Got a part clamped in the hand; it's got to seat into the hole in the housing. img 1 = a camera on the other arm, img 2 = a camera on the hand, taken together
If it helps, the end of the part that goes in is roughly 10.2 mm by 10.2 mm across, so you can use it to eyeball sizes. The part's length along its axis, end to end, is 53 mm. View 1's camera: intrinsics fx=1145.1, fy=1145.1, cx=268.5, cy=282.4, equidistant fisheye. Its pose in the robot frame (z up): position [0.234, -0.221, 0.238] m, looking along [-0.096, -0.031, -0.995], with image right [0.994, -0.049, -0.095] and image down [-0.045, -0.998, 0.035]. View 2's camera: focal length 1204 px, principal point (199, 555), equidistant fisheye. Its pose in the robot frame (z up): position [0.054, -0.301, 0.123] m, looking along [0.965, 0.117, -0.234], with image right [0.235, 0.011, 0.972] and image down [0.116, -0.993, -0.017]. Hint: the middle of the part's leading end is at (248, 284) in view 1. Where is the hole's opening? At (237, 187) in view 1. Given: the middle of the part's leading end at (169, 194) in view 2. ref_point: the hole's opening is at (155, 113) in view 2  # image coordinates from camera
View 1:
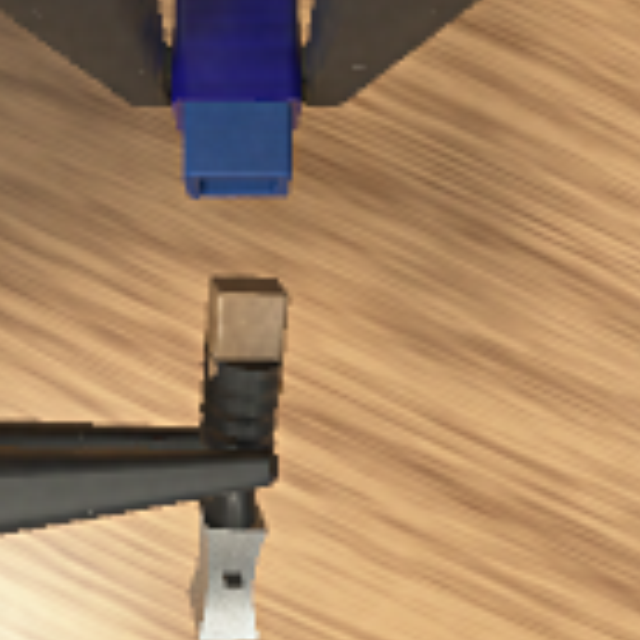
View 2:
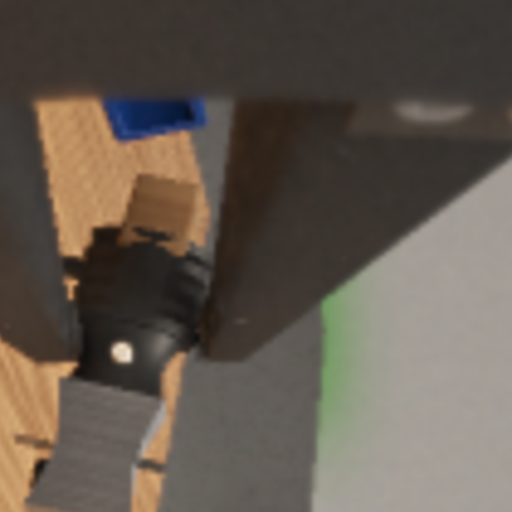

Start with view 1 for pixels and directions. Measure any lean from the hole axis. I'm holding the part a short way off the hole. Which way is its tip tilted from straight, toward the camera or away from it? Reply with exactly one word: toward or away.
toward

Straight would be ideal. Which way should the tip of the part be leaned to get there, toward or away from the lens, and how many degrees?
Away from the lens, 21°

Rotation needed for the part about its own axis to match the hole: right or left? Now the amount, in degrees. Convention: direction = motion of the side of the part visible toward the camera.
Left, 9°

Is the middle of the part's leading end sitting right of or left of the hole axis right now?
Right

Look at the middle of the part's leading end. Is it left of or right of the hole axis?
Right
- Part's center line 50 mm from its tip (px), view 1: (222, 599)
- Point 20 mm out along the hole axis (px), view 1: (238, 327)
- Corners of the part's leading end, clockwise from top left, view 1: (210, 274), (276, 277), (289, 294), (219, 291)
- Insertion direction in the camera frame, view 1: [-0.01, -0.99, 0.14]
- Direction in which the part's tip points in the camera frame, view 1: [0.09, -0.97, -0.23]
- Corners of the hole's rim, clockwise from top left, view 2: (115, 103), (184, 89), (193, 123), (127, 136)
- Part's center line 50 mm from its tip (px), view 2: (84, 502)
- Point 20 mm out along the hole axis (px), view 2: (173, 225)
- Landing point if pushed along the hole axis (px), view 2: (156, 117)
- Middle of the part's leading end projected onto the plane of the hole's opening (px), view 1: (247, 187)

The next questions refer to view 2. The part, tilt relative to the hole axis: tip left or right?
Right

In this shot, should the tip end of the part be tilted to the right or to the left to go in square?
It should be tilted to the left.

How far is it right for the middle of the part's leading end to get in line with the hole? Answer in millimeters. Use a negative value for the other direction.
-0.1
